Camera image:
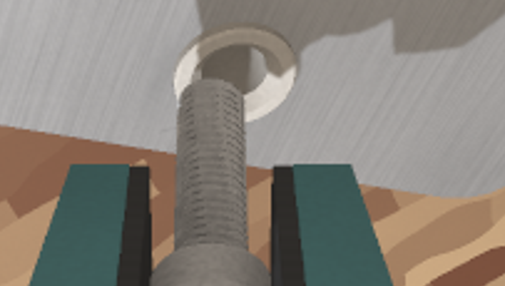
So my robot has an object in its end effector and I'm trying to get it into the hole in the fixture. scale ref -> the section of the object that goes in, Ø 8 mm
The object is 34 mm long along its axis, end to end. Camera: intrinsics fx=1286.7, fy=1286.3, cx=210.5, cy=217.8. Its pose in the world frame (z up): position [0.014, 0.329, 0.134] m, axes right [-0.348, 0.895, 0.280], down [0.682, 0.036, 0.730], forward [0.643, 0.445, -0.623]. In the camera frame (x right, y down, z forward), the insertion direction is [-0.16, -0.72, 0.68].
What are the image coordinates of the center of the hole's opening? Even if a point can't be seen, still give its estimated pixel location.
(236, 80)

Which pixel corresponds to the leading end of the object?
(211, 102)

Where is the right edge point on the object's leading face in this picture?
(243, 97)

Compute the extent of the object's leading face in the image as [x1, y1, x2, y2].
[178, 77, 243, 126]

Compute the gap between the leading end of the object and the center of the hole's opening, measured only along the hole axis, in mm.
4.2

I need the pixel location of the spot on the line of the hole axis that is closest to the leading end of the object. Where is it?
(242, 103)

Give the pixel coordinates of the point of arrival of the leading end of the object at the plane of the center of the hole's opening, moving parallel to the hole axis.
(205, 79)

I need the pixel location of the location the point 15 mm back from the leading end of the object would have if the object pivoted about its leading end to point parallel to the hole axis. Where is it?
(232, 192)

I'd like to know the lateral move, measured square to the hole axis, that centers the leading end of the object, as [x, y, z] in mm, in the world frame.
[-0.7, 3.8, 0.5]

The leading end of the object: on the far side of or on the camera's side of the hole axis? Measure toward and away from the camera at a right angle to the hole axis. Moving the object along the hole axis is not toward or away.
Camera's side

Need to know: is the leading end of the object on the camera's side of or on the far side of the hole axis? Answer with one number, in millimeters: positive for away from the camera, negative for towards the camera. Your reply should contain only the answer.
-1.4

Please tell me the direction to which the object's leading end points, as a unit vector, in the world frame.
[-0.04, 0.29, -0.96]

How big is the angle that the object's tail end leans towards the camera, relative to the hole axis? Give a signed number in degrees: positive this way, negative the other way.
2.8

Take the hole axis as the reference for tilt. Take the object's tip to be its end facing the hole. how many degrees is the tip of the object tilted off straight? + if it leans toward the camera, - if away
-2.8°

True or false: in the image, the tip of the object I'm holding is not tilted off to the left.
True

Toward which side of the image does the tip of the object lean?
Right

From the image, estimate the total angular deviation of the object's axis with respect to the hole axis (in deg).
9.1
